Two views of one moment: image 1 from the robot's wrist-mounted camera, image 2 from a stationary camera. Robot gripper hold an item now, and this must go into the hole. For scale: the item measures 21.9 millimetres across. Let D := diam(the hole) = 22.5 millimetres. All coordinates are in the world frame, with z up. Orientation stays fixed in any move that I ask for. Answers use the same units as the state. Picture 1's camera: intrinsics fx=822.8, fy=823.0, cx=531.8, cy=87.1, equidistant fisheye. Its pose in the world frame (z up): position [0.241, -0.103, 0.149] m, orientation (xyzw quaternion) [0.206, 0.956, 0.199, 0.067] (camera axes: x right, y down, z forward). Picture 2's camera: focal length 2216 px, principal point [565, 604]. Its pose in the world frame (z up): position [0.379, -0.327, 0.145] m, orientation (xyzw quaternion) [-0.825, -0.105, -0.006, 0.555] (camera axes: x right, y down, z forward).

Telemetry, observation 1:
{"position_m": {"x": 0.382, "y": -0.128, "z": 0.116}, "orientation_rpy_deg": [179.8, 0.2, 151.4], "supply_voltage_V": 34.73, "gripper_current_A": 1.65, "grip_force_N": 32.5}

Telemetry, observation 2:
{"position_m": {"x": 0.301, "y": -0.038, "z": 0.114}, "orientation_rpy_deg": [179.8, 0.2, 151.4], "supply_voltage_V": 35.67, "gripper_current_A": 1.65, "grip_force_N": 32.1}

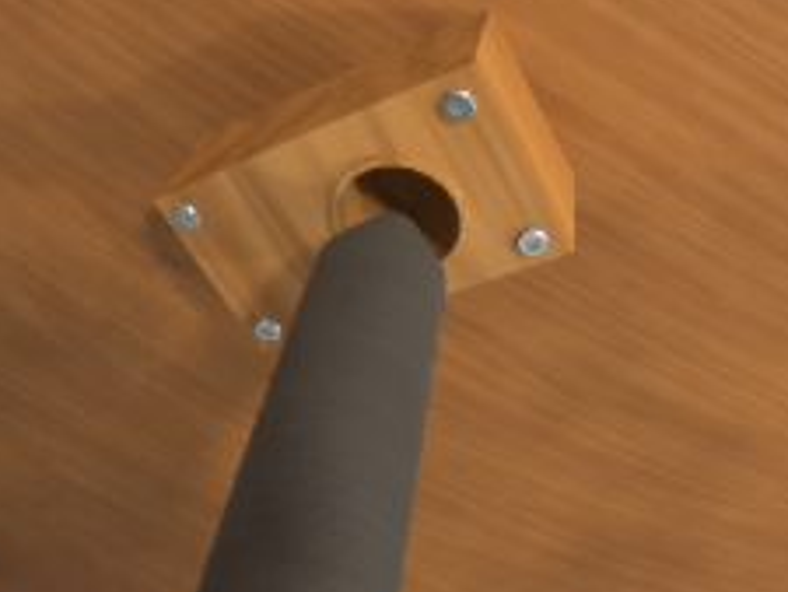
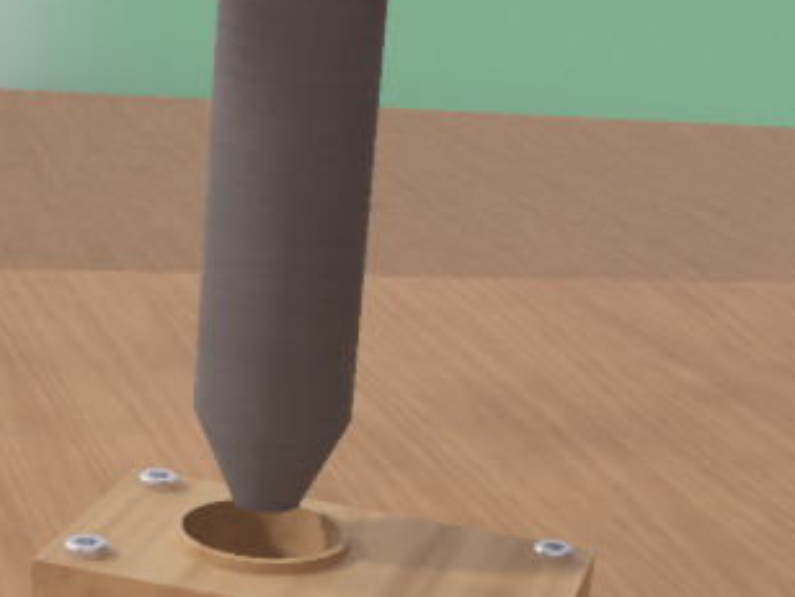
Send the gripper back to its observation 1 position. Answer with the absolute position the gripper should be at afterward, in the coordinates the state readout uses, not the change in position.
{"x": 0.382, "y": -0.128, "z": 0.116}
